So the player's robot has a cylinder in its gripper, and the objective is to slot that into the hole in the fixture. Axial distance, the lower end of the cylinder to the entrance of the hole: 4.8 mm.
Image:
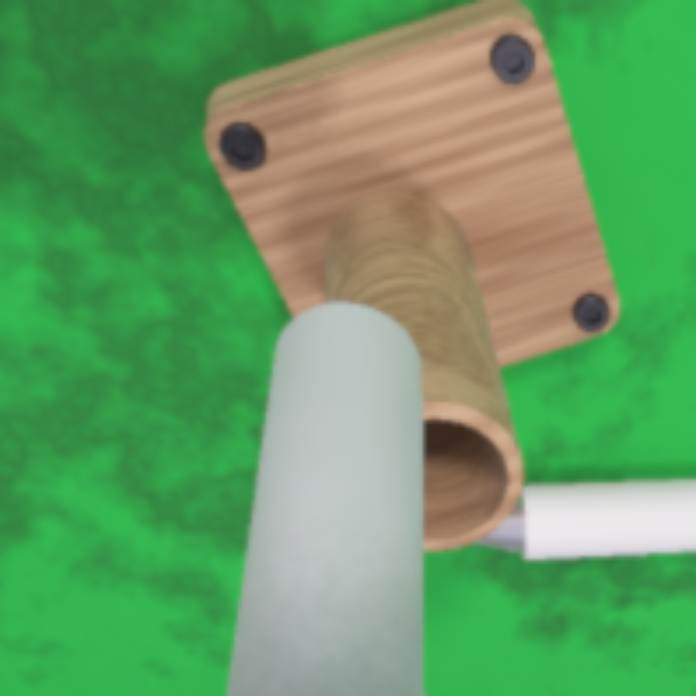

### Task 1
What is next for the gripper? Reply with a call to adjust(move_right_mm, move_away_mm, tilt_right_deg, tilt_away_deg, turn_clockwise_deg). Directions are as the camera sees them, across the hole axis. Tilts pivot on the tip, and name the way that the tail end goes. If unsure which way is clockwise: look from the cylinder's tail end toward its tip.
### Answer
adjust(8.4, 21.5, 5, -1, 0)
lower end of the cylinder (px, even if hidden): [349, 362]
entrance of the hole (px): [434, 482]
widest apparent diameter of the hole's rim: 150 px
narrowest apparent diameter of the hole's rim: 121 px
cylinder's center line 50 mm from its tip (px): [330, 656]
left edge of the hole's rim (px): [359, 488]
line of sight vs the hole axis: 36°
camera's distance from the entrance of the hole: 17.5 cm
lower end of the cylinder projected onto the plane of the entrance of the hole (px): [347, 341]
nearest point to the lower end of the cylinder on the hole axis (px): [438, 503]
